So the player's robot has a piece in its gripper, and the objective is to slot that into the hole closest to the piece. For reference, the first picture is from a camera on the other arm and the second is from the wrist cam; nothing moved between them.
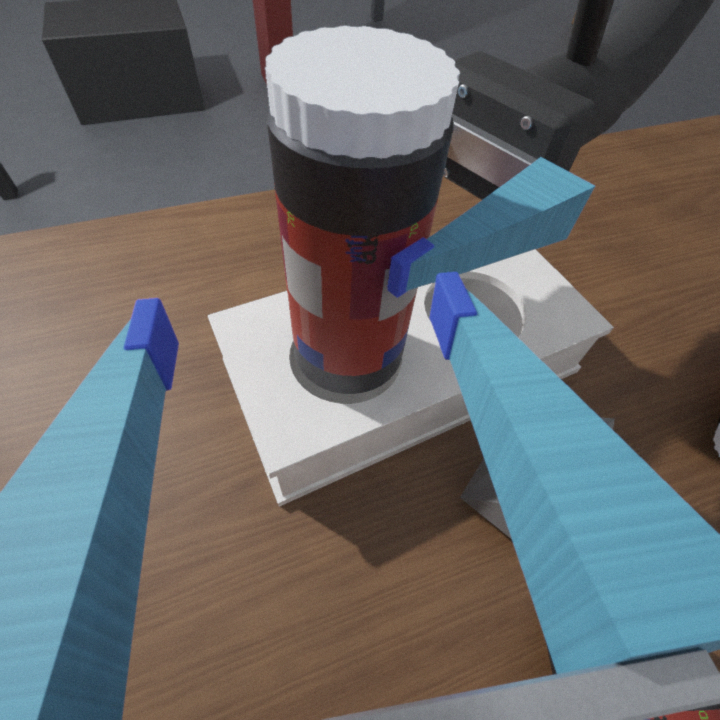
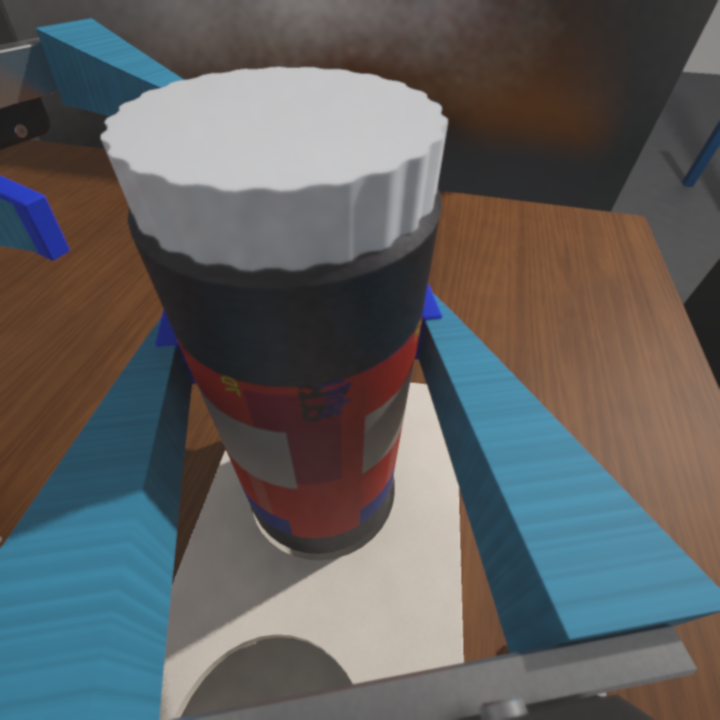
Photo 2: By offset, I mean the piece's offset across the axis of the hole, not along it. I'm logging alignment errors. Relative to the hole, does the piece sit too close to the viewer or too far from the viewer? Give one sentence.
It sits too close to the viewer.
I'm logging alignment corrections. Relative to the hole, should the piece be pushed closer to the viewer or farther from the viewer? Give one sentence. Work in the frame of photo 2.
It should be pushed farther from the viewer.
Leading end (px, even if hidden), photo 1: (348, 349)
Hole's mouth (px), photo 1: (345, 354)
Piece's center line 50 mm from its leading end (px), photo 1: (351, 284)
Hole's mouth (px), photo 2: (322, 482)
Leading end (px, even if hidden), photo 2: (321, 481)
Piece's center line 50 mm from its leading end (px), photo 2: (313, 414)
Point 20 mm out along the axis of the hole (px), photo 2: (320, 460)
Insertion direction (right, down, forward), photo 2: [-0.01, 0.67, 0.74]
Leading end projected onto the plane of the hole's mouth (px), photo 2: (321, 485)
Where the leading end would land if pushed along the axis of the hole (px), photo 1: (348, 354)
